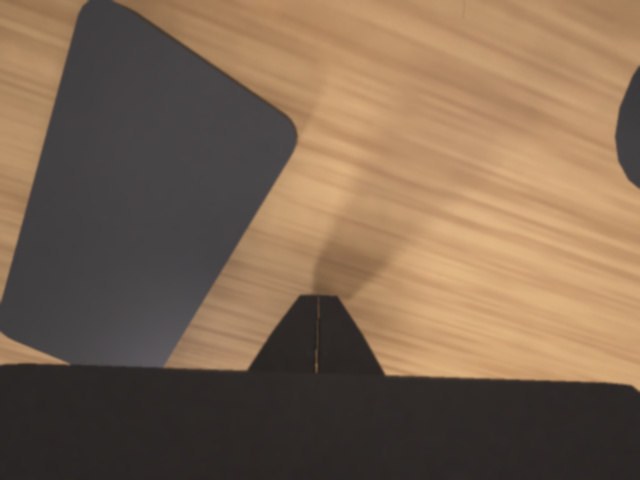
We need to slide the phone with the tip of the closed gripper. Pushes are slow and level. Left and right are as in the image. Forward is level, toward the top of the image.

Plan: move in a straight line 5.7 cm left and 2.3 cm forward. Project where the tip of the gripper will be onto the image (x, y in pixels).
(170, 259)

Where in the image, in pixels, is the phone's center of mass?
(131, 242)

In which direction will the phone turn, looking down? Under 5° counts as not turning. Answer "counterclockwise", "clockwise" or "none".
none

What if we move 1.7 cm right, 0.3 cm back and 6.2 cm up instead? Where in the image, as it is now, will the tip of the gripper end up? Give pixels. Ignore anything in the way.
(384, 475)

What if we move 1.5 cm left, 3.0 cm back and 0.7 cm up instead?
(284, 374)
